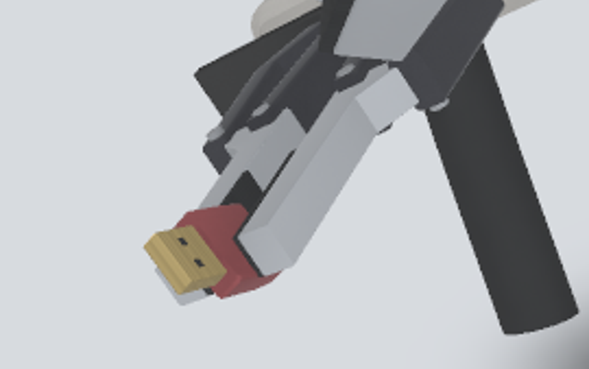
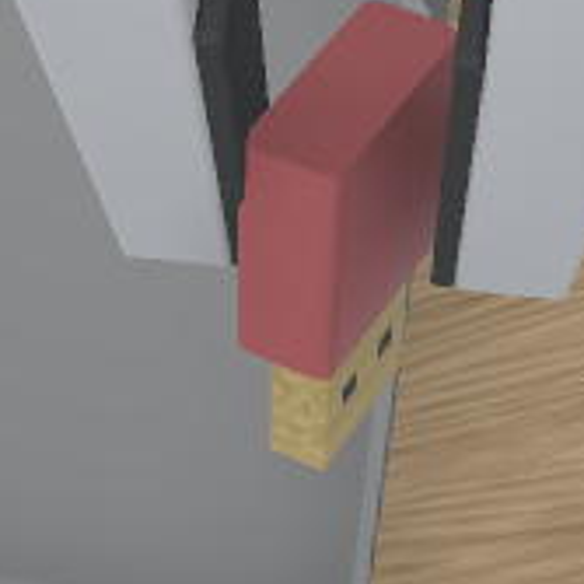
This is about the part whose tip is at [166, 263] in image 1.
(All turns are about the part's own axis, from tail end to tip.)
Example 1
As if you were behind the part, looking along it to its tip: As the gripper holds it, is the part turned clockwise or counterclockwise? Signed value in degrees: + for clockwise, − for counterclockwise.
22.6
